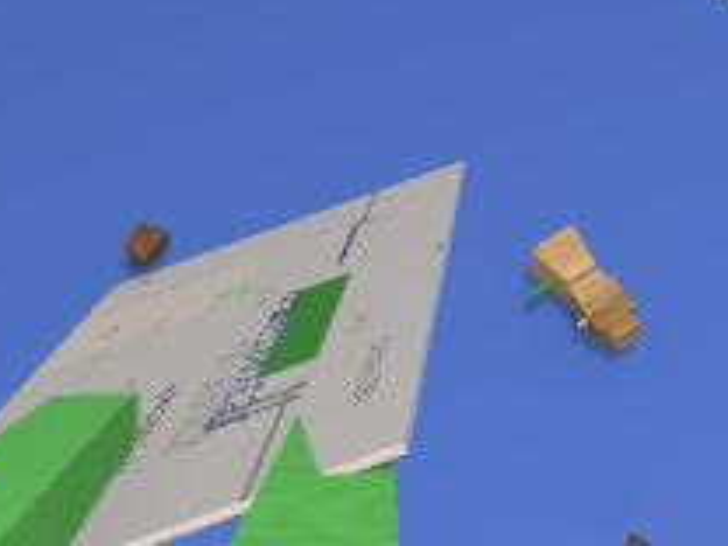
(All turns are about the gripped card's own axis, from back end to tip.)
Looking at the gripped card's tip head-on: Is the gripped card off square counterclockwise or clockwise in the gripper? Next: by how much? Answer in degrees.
clockwise, 17.7°

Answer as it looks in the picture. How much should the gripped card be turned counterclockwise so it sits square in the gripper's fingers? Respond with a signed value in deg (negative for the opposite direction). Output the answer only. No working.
-17.7

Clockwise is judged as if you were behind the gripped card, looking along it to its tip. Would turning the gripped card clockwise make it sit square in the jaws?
yes

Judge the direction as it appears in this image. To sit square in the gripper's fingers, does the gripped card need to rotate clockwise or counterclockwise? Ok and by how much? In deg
clockwise, 17.7°
